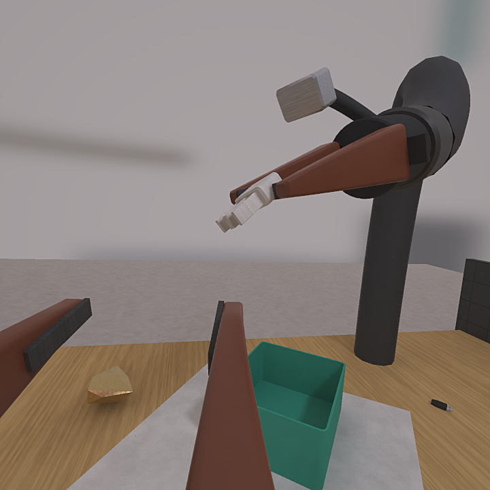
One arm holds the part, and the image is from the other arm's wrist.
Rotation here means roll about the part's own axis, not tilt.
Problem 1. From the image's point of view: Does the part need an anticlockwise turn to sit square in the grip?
no
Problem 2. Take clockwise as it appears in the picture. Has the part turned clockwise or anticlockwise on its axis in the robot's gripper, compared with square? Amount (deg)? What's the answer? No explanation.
14.2 degrees anticlockwise
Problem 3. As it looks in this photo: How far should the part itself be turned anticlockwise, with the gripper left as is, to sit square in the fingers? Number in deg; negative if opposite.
-14.2
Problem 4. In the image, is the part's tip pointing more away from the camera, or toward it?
toward
